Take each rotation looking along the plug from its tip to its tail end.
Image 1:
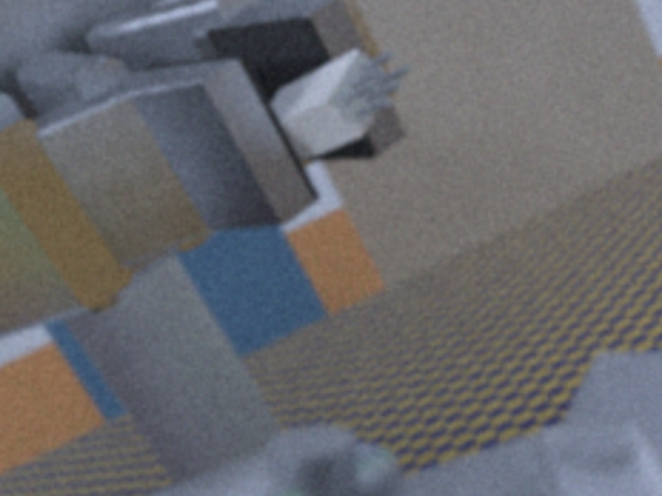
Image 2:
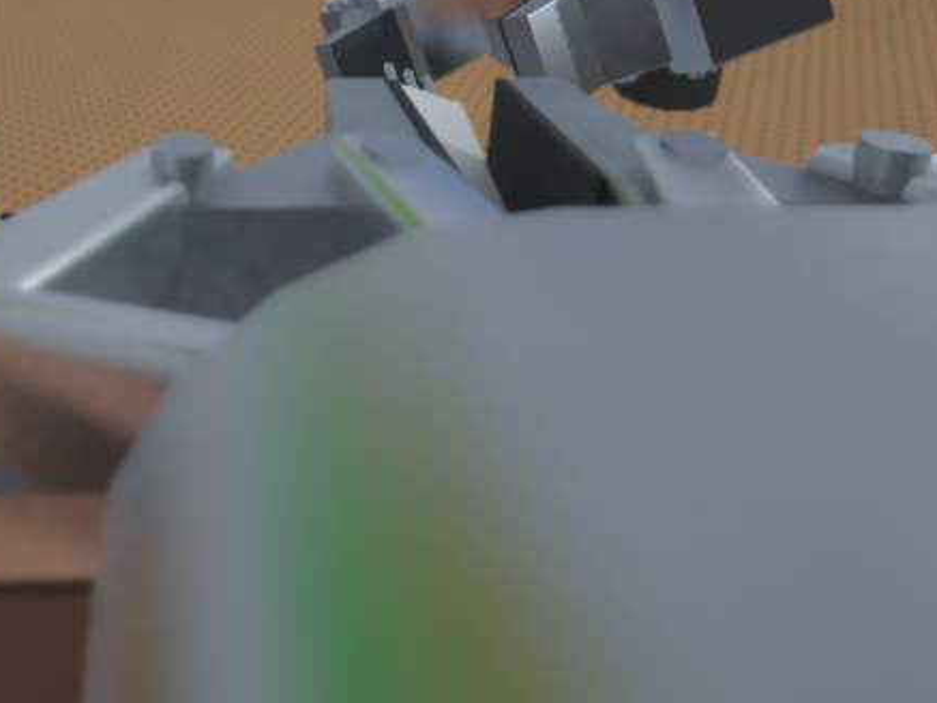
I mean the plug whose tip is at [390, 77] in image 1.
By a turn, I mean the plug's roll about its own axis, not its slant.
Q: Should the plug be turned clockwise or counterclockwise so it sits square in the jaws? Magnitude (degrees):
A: clockwise, 20 deg
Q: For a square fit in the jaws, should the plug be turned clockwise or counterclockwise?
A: clockwise
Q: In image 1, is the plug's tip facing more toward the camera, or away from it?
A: toward
